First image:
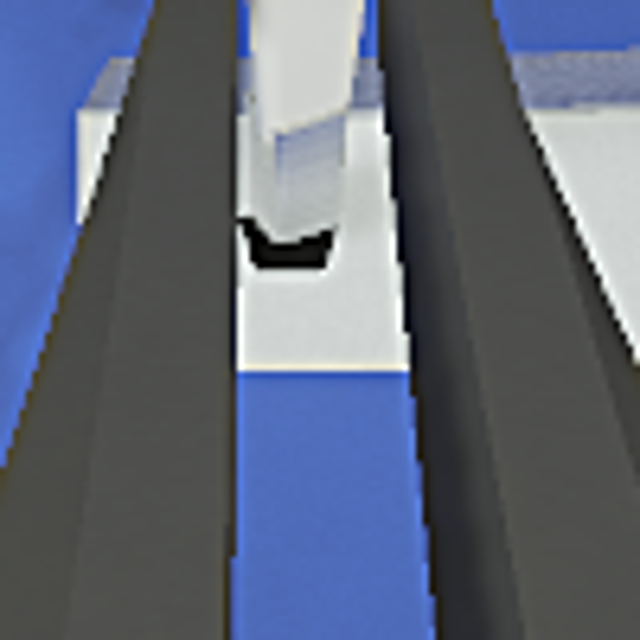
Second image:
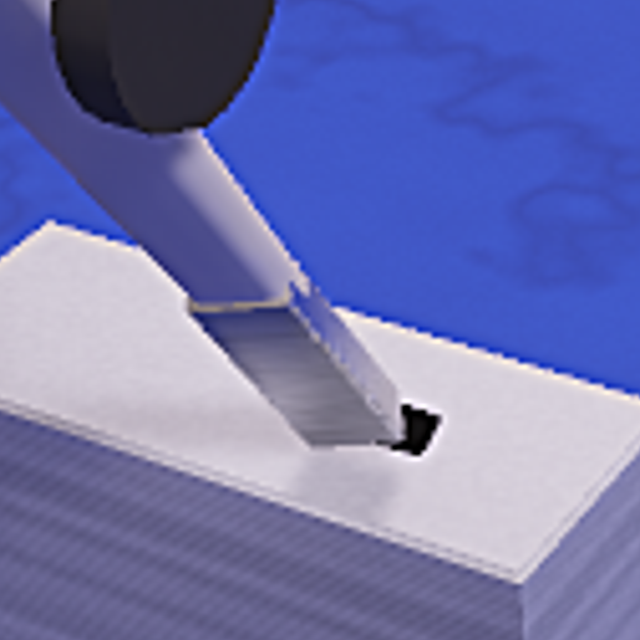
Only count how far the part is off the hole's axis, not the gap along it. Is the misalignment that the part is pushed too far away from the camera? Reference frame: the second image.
No
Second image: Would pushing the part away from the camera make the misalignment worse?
No
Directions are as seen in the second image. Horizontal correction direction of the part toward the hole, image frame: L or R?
R
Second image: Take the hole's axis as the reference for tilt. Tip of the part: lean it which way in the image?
Left
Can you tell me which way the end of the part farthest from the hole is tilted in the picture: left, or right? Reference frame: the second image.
Left
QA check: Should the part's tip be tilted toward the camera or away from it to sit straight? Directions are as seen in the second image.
The tip should be tilted 28.5° toward the camera.
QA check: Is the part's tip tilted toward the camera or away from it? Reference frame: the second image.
The tip is tilted 28.5° away from the camera.
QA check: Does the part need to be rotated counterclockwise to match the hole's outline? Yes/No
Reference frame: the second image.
No
